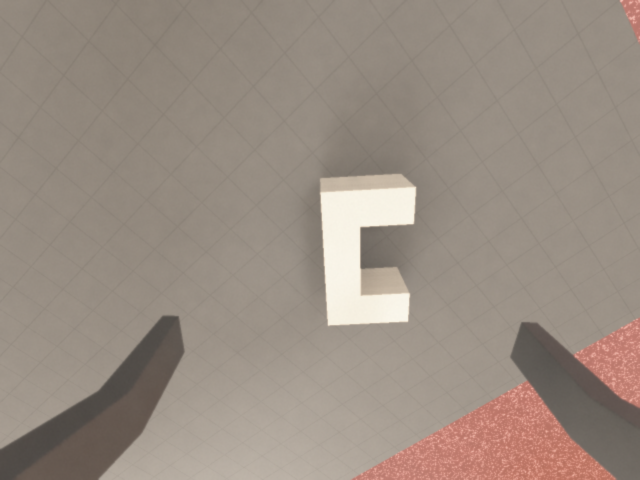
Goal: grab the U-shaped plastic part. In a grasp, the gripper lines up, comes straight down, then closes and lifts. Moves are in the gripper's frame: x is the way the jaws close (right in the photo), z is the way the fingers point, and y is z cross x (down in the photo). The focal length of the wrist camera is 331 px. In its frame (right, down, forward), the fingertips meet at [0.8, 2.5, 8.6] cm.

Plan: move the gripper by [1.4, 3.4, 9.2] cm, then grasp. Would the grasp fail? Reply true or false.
false
